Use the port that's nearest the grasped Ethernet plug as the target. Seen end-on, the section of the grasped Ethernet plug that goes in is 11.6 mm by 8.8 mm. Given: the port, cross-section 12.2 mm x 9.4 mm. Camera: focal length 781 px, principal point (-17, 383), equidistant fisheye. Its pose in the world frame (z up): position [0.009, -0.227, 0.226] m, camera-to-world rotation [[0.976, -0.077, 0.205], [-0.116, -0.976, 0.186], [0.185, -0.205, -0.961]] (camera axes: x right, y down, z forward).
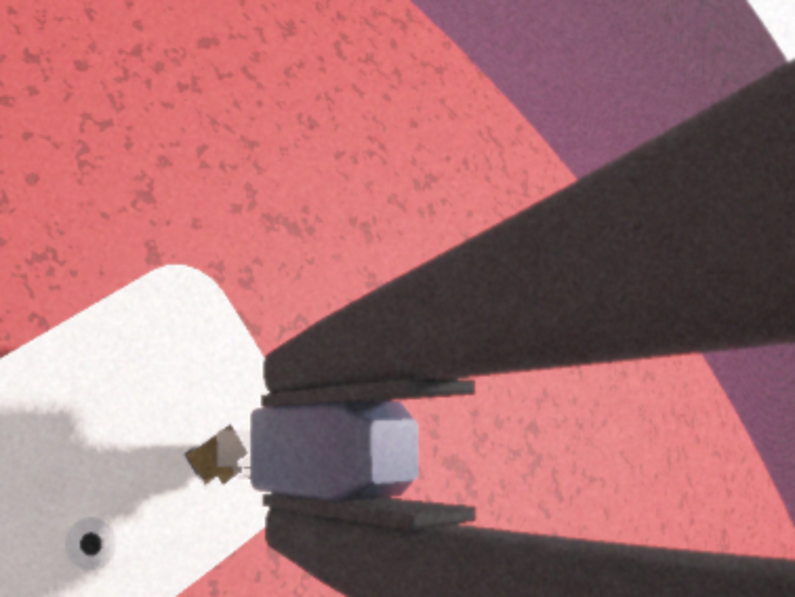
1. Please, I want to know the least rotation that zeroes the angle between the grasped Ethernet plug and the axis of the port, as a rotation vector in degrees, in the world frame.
[-8, 2, 0]

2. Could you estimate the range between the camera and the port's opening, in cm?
15.9 cm

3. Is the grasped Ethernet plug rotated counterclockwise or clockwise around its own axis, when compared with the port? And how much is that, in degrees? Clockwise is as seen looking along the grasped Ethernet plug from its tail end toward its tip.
30° clockwise

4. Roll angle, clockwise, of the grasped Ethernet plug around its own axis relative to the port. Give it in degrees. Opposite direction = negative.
+30

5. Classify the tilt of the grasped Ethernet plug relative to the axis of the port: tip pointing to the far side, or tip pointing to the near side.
far side

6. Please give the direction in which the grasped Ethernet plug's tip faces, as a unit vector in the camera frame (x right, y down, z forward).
[-0.17, 0.06, 0.98]

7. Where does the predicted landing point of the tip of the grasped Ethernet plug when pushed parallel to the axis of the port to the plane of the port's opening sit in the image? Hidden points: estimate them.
(218, 454)

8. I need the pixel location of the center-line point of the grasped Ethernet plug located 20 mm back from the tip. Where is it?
(300, 448)

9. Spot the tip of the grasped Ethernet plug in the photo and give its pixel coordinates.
(243, 447)

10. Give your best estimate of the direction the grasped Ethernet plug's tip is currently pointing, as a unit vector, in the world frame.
[0.03, 0.14, -0.99]

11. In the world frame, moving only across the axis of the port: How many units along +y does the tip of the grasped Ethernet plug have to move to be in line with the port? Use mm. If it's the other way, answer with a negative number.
0

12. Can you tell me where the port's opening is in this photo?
(218, 454)

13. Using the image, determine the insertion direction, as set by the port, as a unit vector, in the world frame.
[0.00, 0.00, -1.00]

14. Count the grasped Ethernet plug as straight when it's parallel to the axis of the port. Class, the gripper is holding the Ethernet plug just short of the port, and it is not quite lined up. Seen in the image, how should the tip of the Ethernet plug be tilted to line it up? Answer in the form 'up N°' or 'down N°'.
down 8°

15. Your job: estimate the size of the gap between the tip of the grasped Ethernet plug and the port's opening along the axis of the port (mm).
10
